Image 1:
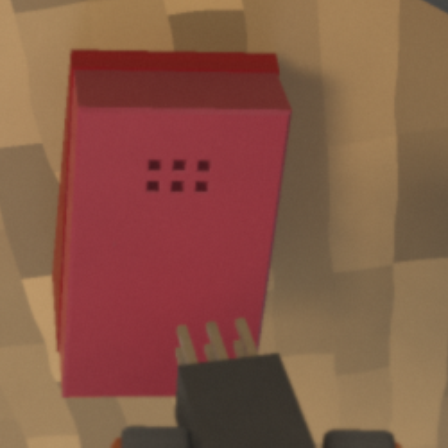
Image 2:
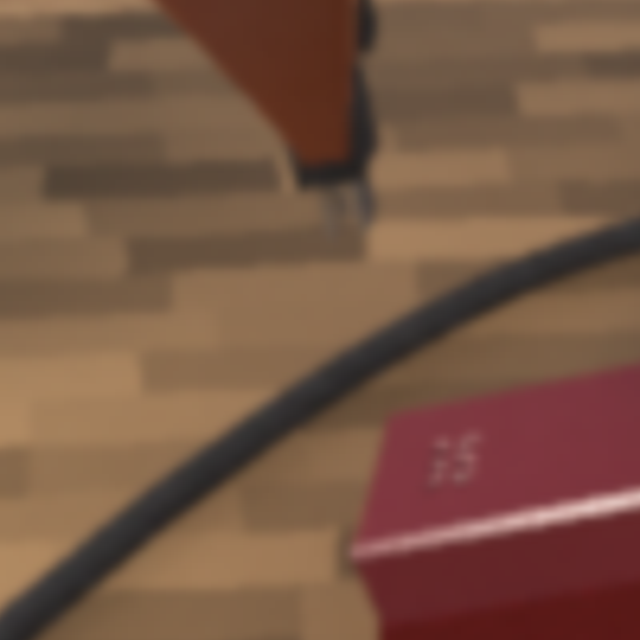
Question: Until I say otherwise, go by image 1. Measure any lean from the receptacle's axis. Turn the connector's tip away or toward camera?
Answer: away

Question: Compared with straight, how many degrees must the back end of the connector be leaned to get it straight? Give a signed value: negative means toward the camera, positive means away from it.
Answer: -6.9°

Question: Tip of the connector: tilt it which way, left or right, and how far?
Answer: 4.7° to the right

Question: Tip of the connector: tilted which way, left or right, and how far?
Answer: 4.7° to the left

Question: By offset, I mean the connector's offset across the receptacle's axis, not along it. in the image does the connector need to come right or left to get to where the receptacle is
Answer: right
